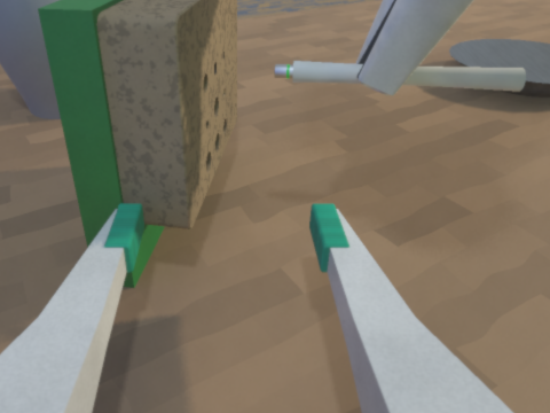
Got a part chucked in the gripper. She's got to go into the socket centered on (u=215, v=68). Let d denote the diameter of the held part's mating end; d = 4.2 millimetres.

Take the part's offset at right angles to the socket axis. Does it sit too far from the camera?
No.
